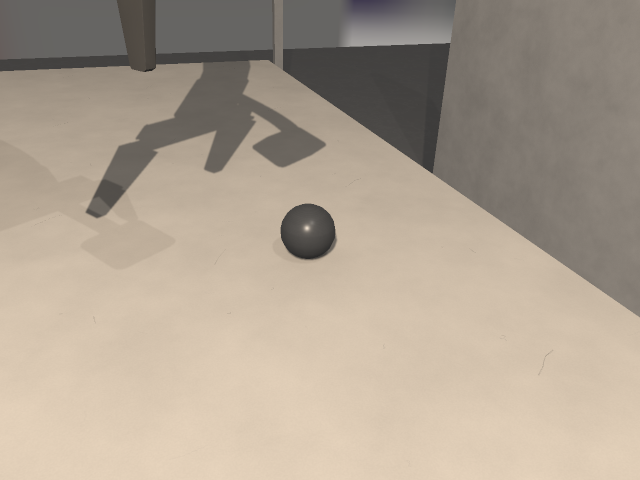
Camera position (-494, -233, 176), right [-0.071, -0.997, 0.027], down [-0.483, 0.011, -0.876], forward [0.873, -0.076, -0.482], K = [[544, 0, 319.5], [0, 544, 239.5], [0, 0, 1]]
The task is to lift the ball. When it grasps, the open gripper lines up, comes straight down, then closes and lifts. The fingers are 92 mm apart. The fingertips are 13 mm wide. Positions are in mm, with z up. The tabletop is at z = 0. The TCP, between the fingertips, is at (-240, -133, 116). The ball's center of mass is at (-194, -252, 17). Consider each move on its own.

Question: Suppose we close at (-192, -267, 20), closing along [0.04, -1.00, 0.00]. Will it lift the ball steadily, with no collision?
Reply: Yes.

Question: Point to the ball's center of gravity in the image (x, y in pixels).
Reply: (308, 231)

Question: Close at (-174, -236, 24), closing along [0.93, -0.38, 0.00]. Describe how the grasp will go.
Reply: The fingers miss it, and close on air.

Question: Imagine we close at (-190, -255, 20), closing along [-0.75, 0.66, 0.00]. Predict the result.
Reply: It's held firmly, and lifts cleanly.

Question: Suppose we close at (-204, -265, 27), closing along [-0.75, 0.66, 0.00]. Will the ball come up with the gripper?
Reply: No.

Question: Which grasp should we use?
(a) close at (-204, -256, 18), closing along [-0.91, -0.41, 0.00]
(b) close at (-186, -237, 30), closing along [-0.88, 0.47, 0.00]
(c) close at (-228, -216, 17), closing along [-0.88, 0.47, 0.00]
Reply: (a)

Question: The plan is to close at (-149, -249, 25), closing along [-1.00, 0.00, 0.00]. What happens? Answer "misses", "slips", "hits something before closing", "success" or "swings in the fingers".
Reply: hits something before closing

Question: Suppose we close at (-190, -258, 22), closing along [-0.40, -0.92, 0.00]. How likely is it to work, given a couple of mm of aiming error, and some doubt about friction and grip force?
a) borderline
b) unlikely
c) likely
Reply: a
